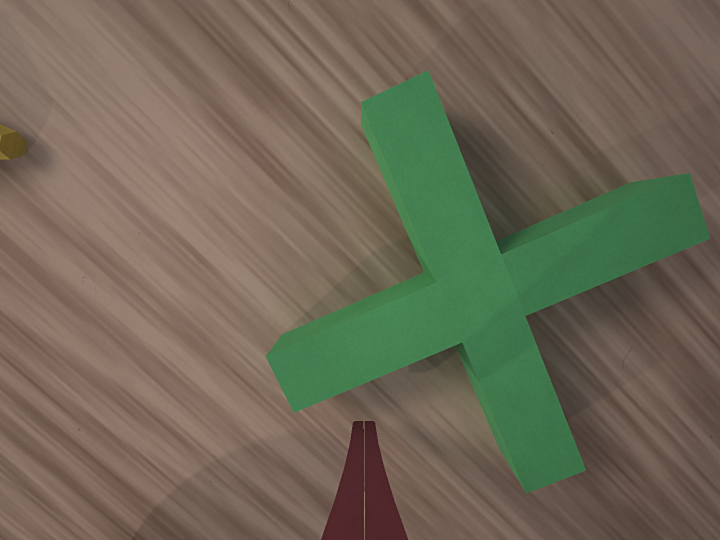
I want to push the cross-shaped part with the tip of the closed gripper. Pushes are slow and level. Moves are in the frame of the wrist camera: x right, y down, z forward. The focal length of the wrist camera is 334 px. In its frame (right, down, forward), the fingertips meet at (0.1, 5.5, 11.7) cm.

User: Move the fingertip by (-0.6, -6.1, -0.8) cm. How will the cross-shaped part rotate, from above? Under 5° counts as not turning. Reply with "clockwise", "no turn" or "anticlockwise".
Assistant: clockwise
